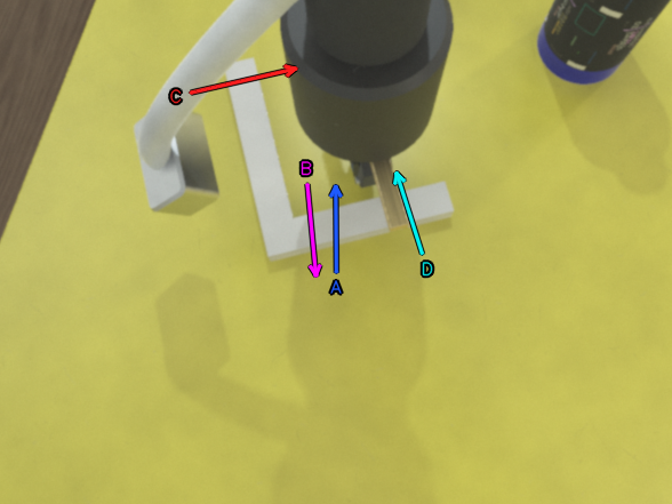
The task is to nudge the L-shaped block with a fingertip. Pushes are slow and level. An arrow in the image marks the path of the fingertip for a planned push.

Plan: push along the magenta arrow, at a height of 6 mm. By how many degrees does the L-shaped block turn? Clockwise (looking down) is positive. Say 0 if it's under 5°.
0
